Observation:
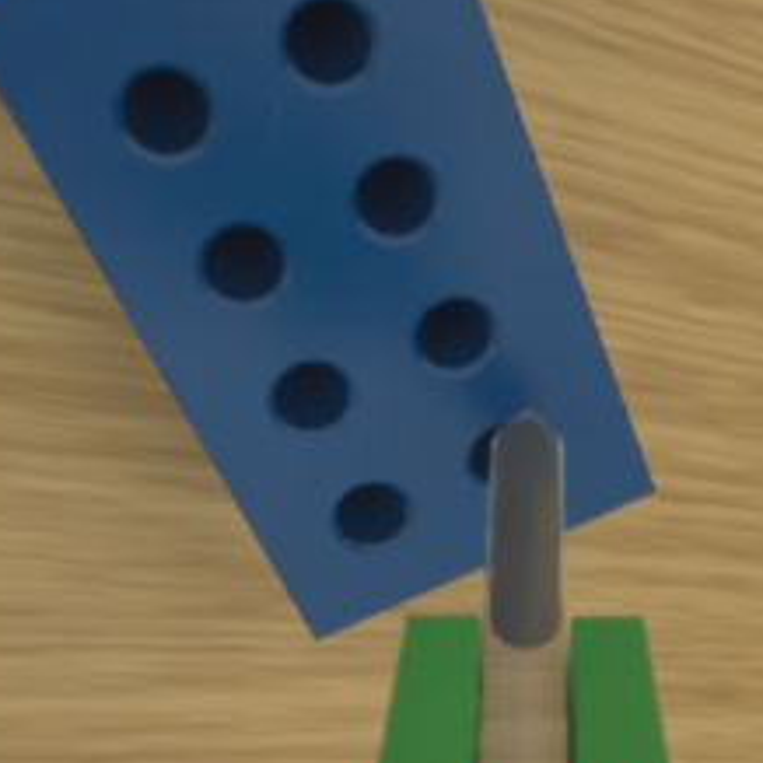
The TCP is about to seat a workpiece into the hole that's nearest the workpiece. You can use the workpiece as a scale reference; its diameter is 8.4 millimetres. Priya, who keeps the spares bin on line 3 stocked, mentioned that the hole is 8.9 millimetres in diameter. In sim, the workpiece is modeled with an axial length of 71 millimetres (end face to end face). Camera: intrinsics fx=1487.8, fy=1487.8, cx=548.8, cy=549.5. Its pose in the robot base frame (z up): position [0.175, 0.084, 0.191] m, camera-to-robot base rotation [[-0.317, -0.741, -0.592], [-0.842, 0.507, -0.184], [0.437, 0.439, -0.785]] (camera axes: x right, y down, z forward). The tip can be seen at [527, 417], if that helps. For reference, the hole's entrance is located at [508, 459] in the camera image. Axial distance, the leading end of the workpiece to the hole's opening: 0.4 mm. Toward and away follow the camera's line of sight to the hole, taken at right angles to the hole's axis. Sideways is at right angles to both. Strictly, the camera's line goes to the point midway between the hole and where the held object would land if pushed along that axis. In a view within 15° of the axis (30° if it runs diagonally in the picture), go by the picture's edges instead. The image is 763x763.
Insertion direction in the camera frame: [-0.25, -0.54, 0.81]
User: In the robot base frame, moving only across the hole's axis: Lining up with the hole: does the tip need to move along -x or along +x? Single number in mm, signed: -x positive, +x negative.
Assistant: 4.7
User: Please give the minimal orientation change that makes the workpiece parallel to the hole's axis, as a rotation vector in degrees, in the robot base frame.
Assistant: [14, -3, 1]
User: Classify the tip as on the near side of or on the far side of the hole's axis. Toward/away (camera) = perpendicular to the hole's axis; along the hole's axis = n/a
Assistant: Near side
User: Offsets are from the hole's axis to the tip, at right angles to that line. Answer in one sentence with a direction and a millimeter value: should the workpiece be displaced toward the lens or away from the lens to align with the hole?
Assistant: It should be displaced 4.5 mm away from the lens.
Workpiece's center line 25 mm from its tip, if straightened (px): [582, 526]
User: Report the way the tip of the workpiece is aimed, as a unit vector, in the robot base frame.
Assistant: [-0.06, -0.44, -0.90]
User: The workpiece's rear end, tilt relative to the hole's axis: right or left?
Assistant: Left
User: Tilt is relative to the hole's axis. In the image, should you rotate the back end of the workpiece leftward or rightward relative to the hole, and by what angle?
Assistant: Rightward, 13.4°
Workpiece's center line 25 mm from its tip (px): [526, 534]
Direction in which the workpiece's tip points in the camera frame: [-0.01, -0.58, 0.82]
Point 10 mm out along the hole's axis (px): [527, 500]
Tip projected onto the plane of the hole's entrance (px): [526, 415]
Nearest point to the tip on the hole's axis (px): [509, 460]
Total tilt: 14.0 deg
